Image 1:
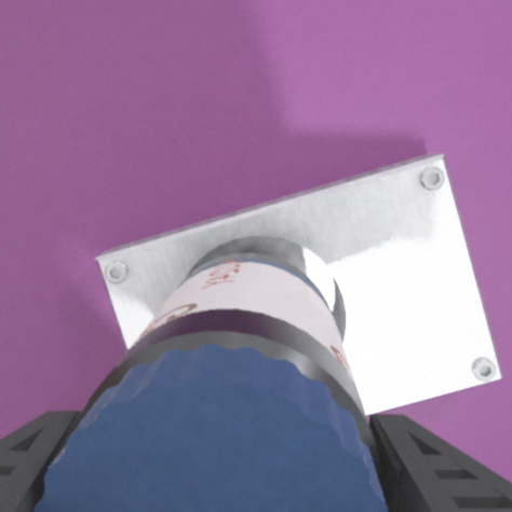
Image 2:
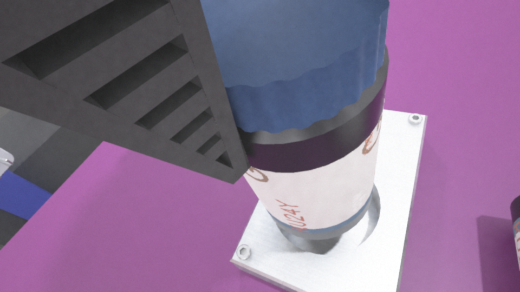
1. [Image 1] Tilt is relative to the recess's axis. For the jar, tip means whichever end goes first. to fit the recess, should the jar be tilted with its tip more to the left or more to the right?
left
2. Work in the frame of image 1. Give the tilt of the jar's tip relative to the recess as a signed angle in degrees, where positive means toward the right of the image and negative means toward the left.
+2°
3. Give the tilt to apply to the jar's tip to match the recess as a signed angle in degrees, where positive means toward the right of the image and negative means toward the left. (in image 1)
-2°
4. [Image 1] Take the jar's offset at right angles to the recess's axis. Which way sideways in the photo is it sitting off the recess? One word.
left
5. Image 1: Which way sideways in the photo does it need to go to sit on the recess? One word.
right
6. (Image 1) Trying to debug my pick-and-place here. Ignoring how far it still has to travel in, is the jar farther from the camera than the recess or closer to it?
Closer
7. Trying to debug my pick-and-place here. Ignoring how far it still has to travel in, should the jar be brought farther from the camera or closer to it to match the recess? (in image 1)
Farther
